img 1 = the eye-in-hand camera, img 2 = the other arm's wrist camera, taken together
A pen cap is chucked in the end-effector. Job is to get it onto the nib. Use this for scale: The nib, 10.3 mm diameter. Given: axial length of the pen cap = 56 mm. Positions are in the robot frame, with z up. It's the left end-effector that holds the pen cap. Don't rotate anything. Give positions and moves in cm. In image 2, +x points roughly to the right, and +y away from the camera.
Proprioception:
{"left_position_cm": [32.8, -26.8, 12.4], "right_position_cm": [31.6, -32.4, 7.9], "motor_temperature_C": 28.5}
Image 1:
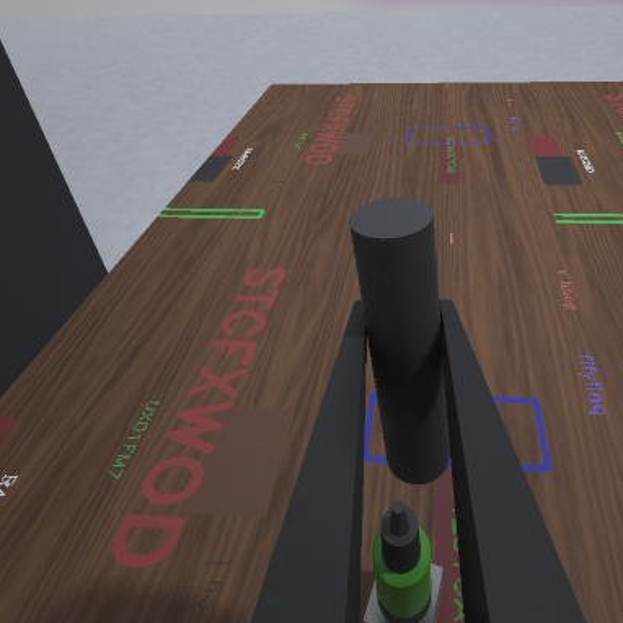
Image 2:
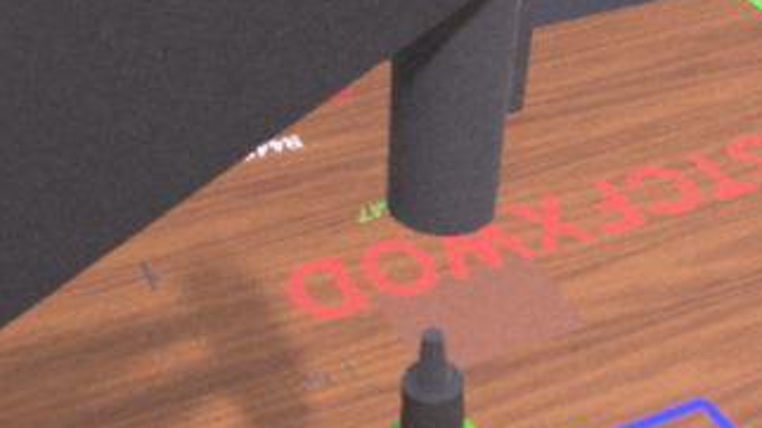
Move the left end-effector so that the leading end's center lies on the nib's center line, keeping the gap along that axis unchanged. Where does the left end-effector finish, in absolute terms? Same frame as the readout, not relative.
[32.7, -26.3, 12.4]

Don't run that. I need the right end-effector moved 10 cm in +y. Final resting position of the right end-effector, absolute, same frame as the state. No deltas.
[31.6, -22.4, 7.9]

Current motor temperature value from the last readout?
28.5 C
